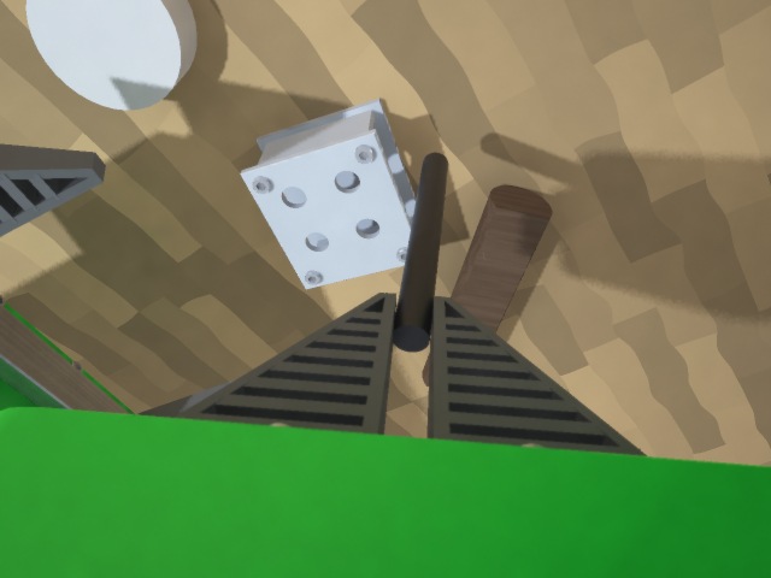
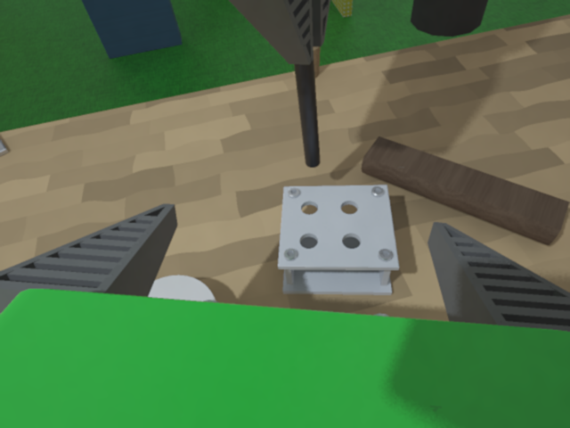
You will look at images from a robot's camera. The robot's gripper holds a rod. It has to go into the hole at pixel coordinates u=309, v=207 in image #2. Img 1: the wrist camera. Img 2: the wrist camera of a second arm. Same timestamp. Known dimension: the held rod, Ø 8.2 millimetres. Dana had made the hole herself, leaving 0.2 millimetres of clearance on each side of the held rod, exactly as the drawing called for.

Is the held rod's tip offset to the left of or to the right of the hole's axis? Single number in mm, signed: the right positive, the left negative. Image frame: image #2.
2.8

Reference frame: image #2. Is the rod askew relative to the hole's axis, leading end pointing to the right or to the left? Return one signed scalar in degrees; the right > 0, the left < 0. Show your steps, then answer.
Leading end at x=312, y=161
50 mm back along its center line: x=306, y=86
If it were straight, that would be at x=309, y=80
The difference has a component of 3.8 px to the left
At about 2.31 px/mm, that's 3.8 / 2.31 = 1.6 mm
Its rear end leans asin(1.6 / 50) = 2° that way, so its leading end points to the right
Answer: 2

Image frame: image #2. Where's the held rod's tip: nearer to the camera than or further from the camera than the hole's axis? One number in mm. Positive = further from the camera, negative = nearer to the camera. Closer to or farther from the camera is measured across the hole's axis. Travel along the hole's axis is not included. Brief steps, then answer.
Image #2: leading end at x=312, y=161, hole at x=309, y=207
Image #1: leading end at x=435, y=164, hole at x=347, y=182
Let g be the gap along the axis, d the offset away from image #2's camera, and s the offset to the right in image #2
s ≈ 2.8 mm
In image #2 it looks 24.7 mm out along the axis: 0.62 g + 0.78 d - 0.01 s = 24.7
In image #1 it looks -11.2 mm out along the axis: 0.51 g - 0.48 d + 0.71 s = -11.2
Solving: g = 2.3 mm, d = 29.9 mm
Answer: 29.9
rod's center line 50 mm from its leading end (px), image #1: x=421, y=260
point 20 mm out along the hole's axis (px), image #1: x=340, y=215
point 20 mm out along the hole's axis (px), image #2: x=307, y=180
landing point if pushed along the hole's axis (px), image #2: x=312, y=164
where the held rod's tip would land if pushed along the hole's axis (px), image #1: x=435, y=160

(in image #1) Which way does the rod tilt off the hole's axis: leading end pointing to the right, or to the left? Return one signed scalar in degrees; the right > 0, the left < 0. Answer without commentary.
5

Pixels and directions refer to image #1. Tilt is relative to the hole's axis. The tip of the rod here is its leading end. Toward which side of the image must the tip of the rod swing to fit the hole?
Left
